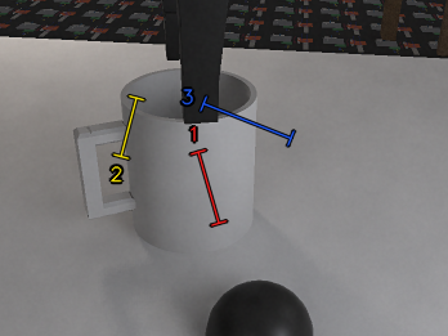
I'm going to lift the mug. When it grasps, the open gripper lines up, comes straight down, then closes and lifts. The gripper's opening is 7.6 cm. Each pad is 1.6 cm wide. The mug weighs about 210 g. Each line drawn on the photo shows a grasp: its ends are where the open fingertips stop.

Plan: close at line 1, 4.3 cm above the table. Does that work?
Yes
